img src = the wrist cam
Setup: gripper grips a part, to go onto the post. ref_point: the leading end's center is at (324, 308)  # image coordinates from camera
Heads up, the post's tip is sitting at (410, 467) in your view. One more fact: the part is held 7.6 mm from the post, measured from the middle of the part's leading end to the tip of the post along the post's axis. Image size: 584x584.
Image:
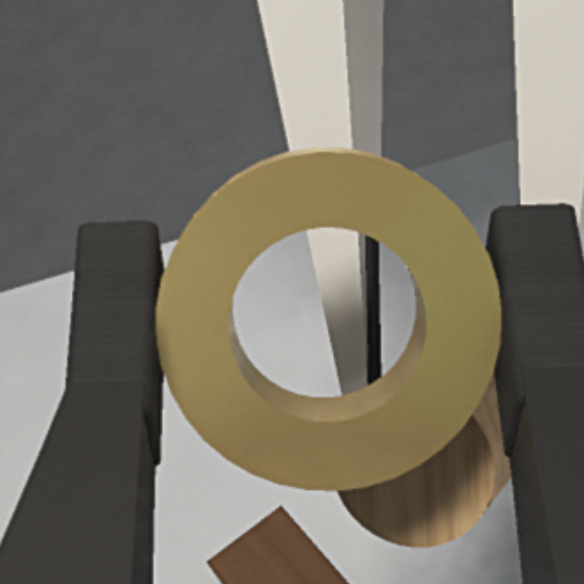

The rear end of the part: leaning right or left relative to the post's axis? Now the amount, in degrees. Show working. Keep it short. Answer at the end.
Leading end at (324, 308)
10 mm back along its center line: (326, 323)
If it were straight, that would be at (294, 322)
The difference has a component of 30.5 px right
At about 8.68 px/mm, that's 30.5 / 8.68 = 3.5 mm
Its rear end leans asin(3.5 / 10) = 20° that way, so its leading end points left
=> Right, 20°
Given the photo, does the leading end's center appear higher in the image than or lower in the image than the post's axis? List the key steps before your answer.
Leading end at (324, 308), post at (410, 467)
Gap along the axis ≈ 7.6 mm
Pushed straight on, it lands at (344, 299)
Its miss has a component of 161.4 px up in the image
Scale that way ≈ 8.02 px/mm
Offset = 161.4 / 8.02 = 20.1 mm
=> Higher
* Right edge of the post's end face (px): (494, 477)
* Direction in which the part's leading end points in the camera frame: [0.07, -0.23, 0.97]
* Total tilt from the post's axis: 21°
